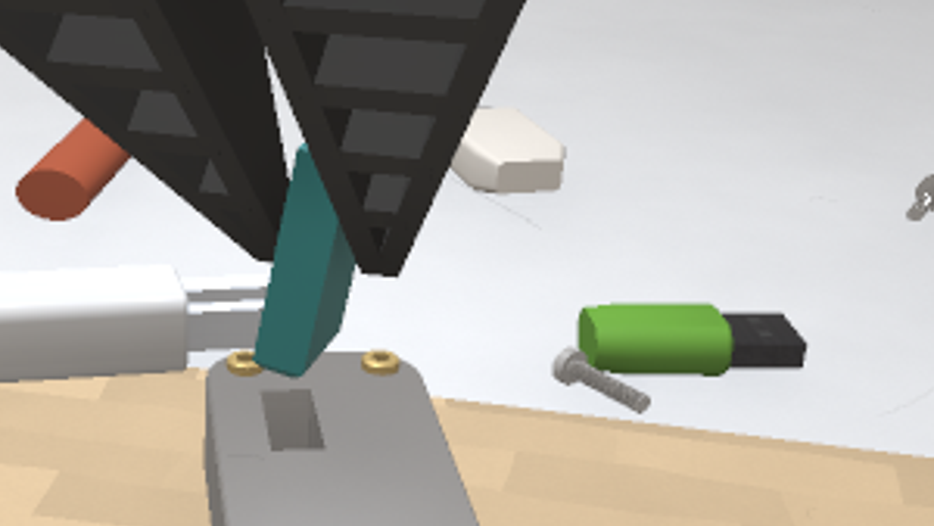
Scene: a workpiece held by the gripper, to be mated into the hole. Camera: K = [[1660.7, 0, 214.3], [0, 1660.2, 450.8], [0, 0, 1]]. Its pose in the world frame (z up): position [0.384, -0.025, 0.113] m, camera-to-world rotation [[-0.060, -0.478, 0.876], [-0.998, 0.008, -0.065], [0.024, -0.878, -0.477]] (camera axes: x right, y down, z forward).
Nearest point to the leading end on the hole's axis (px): [295, 353]
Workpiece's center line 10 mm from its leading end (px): [311, 281]
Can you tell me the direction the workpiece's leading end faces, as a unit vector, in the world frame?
[0.01, 0.16, -0.99]
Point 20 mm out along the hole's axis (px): [299, 275]
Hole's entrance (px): [291, 419]
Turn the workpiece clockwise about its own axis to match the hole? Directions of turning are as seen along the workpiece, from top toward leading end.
No
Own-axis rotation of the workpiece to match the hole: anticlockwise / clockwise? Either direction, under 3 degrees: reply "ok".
Anticlockwise
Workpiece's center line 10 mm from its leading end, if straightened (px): [299, 280]
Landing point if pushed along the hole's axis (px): [292, 419]
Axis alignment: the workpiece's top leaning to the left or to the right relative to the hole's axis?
Right
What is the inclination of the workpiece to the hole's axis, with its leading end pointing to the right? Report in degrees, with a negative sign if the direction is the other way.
-9
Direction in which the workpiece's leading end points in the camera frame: [-0.18, 0.87, 0.47]
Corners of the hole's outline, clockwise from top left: [259, 389], [310, 389], [325, 450], [271, 450]
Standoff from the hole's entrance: 9 mm
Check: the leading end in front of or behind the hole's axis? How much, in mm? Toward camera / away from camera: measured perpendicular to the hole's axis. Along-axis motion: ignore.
0 mm
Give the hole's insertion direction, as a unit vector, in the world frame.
[0.00, 0.00, -1.00]
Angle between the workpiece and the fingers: 41 degrees
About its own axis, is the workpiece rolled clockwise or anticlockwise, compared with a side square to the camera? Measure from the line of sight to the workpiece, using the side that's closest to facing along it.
Clockwise
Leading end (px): [295, 353]
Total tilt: 9 degrees
